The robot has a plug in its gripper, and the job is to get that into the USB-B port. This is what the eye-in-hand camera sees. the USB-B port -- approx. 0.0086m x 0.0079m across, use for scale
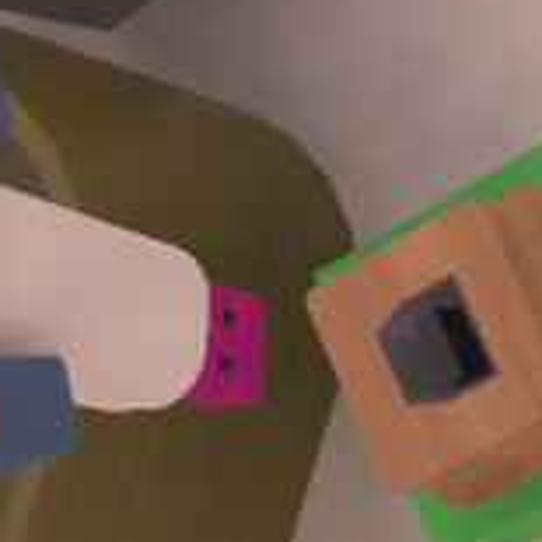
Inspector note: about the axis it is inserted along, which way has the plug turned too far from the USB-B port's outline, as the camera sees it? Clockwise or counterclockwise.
clockwise
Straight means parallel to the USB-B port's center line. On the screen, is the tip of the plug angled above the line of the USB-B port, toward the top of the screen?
No
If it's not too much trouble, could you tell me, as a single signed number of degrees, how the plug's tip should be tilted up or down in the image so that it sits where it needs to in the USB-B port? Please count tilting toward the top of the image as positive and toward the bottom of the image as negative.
+8.8°
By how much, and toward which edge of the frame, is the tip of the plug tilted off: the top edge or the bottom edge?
8.8° toward the bottom edge
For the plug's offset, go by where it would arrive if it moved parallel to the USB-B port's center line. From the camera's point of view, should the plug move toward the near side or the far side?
Toward the near side.
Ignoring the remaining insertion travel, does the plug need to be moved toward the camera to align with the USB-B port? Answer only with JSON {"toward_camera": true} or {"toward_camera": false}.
{"toward_camera": true}
